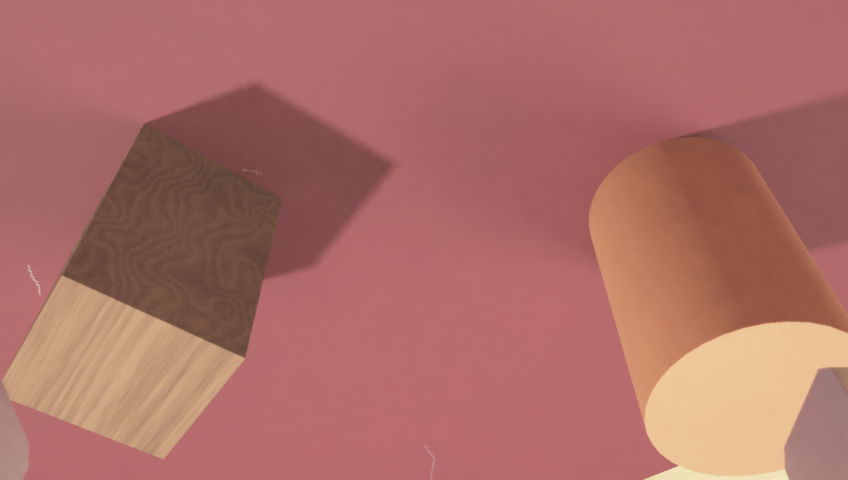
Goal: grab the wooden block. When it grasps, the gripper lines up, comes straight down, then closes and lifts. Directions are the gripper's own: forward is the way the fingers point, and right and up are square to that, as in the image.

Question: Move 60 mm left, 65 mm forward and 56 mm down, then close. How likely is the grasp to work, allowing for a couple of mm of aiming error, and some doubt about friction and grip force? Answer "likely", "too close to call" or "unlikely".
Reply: likely
